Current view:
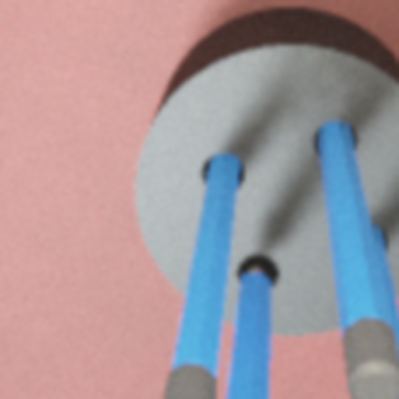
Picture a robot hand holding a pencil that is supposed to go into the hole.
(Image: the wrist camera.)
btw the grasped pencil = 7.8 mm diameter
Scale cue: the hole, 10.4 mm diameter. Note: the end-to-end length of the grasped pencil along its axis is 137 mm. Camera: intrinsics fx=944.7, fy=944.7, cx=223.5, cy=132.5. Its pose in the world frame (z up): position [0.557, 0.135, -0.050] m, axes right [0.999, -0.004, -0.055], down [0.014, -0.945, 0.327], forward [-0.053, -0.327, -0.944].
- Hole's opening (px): [258, 273]
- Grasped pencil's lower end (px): [256, 268]
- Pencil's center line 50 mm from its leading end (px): [250, 351]
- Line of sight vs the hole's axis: 28 degrees
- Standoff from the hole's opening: 0.003 m
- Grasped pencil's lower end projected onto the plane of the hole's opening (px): [256, 261]
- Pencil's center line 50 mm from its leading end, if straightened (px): [250, 390]
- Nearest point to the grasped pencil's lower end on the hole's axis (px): [257, 279]
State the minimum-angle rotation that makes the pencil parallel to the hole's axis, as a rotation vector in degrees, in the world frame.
[9, 0, 0]
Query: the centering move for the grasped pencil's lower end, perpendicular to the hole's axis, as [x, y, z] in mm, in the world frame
[0.4, -3.1, 0.0]
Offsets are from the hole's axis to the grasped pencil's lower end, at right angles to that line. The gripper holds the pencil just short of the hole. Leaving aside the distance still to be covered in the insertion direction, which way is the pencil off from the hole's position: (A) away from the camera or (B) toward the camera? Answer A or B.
B
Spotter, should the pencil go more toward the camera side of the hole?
No
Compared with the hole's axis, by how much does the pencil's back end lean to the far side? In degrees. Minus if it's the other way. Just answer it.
-9
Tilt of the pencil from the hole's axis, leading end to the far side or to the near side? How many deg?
Far side, 9 degrees
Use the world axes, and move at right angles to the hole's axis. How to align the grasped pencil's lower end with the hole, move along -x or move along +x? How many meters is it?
0.000 m
